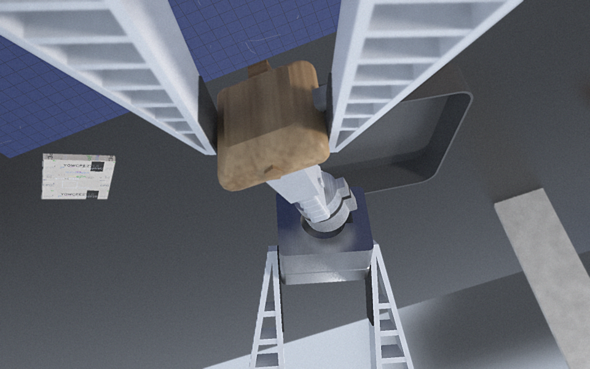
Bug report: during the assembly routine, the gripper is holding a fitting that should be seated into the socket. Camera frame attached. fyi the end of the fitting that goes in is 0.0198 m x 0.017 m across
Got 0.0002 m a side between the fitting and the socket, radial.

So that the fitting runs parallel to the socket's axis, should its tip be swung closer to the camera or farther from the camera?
Closer

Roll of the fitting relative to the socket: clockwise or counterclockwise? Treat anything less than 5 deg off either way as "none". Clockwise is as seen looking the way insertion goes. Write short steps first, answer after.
Across its tip, its midline runs from x=305, y=220 to x=352, y=205
Matched to the socket, that would run from x=305, y=219 to x=352, y=206
So it's rolled about 1° counterclockwise
Final answer: none

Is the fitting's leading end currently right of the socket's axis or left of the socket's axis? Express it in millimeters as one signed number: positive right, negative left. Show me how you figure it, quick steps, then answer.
Tip at x=328, y=213, socket at x=323, y=219
Gap along the axis ≈ 5.2 mm
Pushed straight in, it lands at x=328, y=220
Its miss has a component of 5.3 px right
Scale that way ≈ 2.6 px/mm
Offset = 5.3 / 2.6 = 2.0 mm
Final answer: 2.0

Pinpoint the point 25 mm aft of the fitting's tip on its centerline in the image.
x=304, y=176

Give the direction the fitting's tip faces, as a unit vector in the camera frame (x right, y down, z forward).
[0.38, 0.54, 0.75]

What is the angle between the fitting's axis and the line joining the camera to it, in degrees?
37

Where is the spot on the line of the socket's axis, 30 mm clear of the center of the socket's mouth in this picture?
x=325, y=170

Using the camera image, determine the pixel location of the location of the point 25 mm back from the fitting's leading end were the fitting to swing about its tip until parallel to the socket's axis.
x=331, y=171
